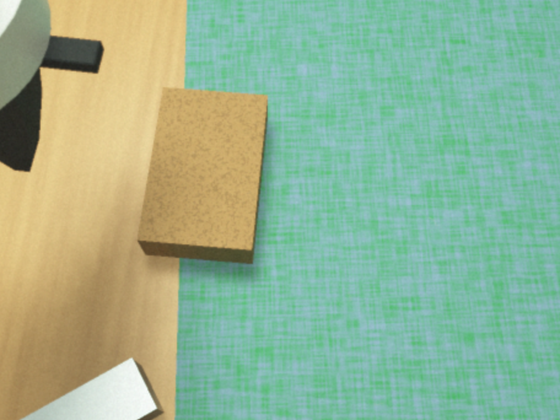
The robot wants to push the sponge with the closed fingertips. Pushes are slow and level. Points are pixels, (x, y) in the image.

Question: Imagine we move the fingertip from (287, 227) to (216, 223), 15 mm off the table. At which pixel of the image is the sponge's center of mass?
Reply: (207, 174)

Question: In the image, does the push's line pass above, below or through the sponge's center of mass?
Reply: Below it

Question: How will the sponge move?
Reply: It slides, and turns clockwise by about 20° (seen from above).
